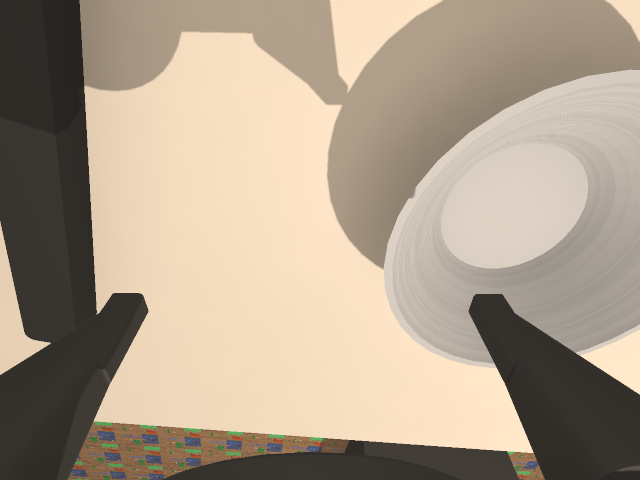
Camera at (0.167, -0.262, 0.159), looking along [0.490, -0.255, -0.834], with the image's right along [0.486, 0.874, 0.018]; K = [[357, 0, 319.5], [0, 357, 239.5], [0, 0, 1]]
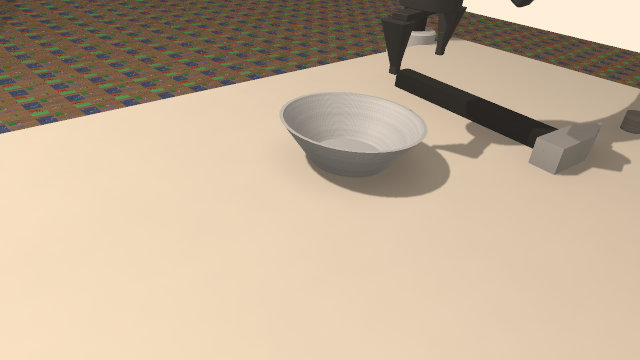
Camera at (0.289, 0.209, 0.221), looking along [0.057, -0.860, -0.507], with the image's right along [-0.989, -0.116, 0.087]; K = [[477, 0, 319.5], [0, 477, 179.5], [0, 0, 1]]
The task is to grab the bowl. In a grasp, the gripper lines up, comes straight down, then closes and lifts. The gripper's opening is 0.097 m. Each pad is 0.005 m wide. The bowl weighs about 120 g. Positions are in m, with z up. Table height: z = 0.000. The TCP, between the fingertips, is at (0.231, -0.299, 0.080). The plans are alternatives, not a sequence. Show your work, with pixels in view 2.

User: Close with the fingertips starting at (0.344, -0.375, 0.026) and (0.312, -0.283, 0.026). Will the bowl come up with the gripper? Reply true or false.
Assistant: Open fingertips: (317, 77) and (335, 106)
Their height above the table: 0.026 m
Way in: a finger hits the bowl at (334, 92).
Answer: false

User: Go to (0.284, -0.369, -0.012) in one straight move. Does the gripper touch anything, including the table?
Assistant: Path of the gripper's tip: (418, 63) to (360, 113)
Height above the table: 0.080 m to -0.012 m
After 0.052 m, a finger hits the bowl at (371, 97).
Answer: Yes.

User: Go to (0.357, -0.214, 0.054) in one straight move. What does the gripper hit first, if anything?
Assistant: Path of the gripper's tip: (418, 63) to (286, 100)
Height above the table: 0.080 m to 0.054 m
Nothing is in the way.
Answer: Nothing
